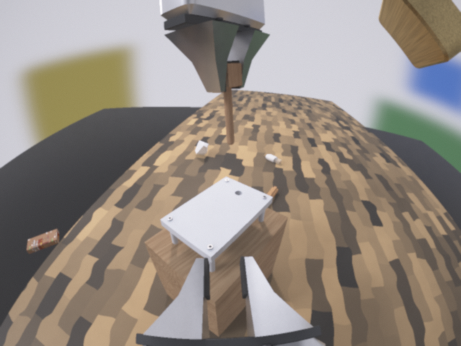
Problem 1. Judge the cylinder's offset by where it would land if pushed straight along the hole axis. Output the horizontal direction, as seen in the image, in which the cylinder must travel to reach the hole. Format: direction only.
right

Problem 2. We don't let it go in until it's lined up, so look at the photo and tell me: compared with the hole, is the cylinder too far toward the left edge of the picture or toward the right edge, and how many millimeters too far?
Toward the left edge, 8 mm

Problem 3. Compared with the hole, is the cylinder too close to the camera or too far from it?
Too far

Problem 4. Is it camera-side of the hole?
No.

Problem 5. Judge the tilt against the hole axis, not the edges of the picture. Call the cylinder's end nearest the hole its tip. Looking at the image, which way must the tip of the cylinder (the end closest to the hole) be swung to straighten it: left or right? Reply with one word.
left

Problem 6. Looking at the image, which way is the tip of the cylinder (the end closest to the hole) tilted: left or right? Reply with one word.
right
